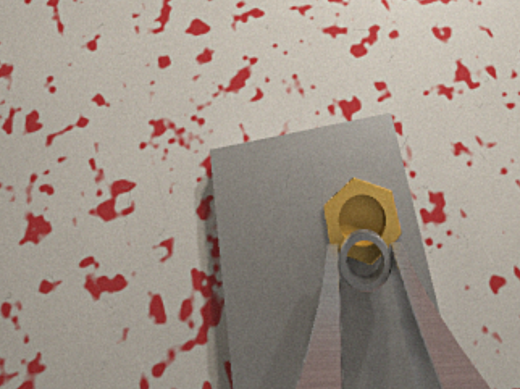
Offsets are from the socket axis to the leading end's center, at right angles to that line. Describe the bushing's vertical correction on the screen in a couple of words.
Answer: Move it up
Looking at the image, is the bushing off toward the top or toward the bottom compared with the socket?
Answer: It's off toward the bottom of the image.
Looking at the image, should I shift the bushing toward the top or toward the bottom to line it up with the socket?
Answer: Shift it toward the top of the image.
